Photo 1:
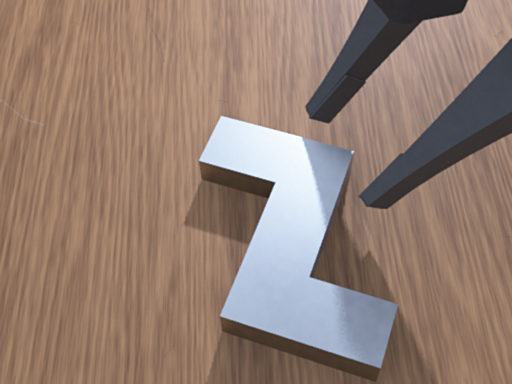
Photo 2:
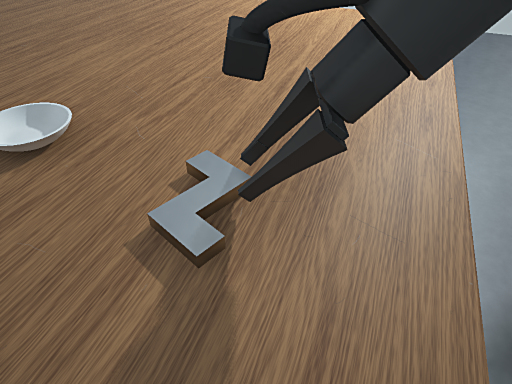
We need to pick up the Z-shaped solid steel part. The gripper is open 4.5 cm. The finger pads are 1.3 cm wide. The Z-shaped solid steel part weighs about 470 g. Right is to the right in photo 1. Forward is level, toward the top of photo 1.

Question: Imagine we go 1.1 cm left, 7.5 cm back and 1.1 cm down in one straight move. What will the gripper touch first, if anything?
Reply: The Z-shaped solid steel part
